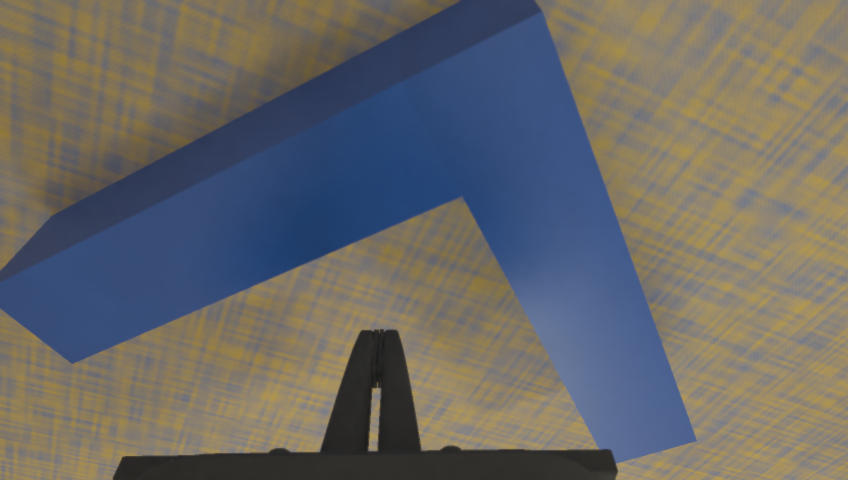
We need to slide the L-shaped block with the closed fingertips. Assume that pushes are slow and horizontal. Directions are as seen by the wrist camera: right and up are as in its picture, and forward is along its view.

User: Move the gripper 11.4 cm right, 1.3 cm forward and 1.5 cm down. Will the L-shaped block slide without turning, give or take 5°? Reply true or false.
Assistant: false

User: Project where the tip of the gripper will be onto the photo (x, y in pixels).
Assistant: (753, 378)

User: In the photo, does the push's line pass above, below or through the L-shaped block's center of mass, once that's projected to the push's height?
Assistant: Below it
